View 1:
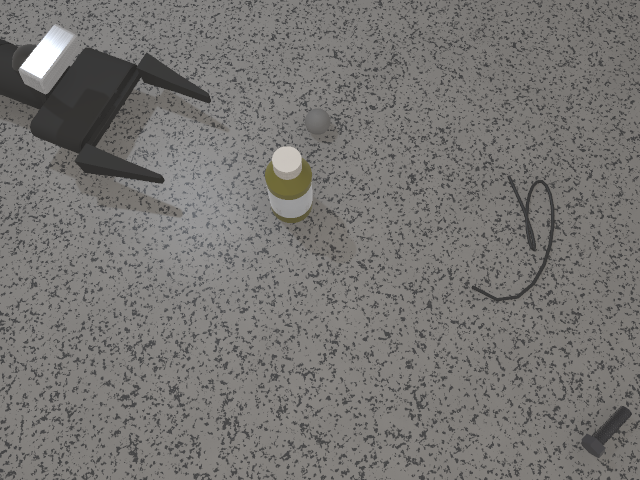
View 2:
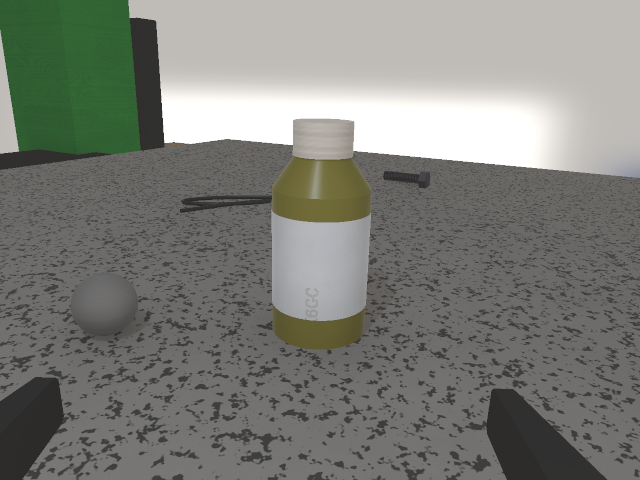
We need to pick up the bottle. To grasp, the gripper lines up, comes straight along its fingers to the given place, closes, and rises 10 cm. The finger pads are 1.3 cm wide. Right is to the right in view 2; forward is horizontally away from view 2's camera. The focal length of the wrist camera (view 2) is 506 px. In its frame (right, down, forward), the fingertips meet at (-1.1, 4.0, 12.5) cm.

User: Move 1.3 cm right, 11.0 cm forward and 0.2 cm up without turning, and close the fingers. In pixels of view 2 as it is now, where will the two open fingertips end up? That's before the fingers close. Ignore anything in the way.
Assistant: (207, 248) and (441, 254)

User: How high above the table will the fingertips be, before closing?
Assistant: 4.7 cm

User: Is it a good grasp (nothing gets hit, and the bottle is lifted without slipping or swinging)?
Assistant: No.
